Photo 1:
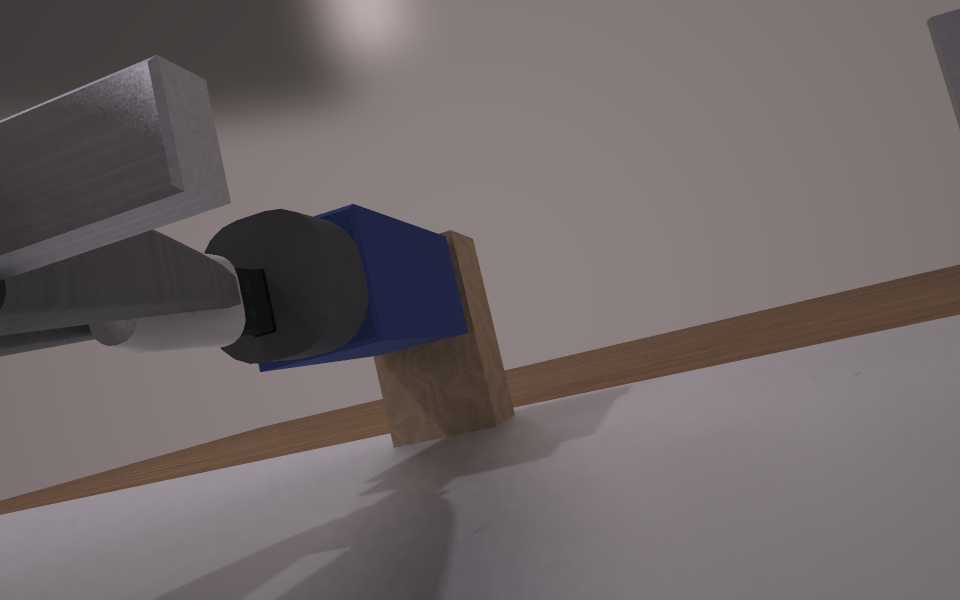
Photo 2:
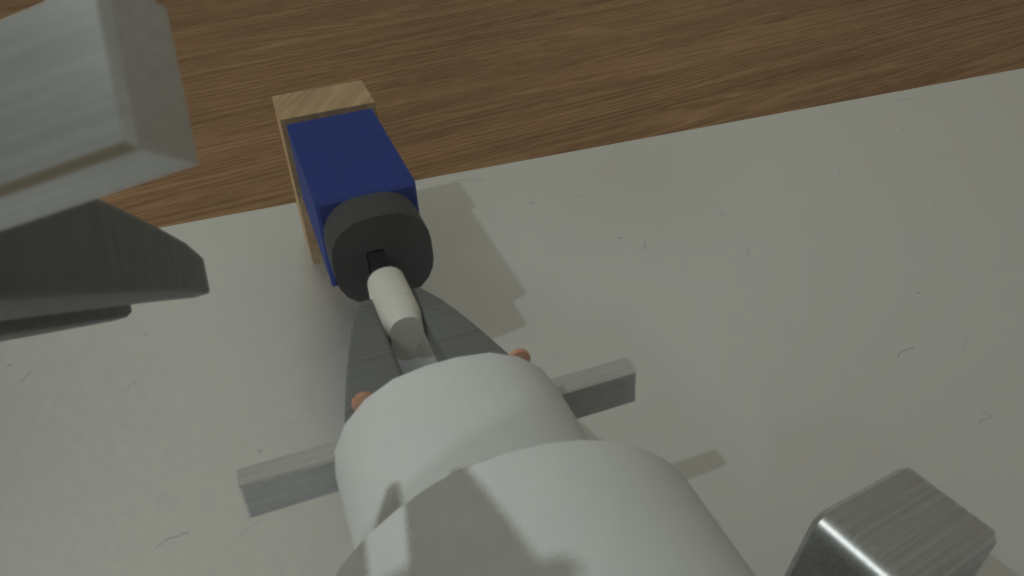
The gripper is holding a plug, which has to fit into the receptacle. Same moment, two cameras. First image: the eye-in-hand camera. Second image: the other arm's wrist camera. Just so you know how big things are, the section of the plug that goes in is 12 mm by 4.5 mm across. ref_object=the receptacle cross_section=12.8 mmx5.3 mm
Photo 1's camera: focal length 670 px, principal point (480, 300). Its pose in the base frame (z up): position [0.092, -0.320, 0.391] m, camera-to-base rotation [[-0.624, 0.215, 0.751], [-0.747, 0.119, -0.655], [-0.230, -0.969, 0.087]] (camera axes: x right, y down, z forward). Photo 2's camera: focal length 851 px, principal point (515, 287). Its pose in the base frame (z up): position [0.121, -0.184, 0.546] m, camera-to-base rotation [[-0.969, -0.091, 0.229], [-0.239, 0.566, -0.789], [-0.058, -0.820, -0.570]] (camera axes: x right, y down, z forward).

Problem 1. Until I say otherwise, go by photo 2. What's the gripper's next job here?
It's lined up and straight, so push it straight in.
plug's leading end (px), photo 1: (258, 302)
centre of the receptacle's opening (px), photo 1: (258, 302)
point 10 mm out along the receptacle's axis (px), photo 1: (226, 301)
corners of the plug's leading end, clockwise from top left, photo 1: (242, 275), (261, 269), (274, 330), (254, 335)
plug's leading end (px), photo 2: (378, 269)
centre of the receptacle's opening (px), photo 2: (378, 268)
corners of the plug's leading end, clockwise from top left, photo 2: (367, 253), (382, 249), (388, 284), (373, 287)
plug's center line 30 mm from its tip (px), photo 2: (402, 326)
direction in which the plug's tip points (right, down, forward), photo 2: [-0.34, -0.52, 0.78]
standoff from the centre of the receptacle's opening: 0.2 mm
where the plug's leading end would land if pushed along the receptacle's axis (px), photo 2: (377, 268)
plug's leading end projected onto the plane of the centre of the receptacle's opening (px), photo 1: (258, 302)
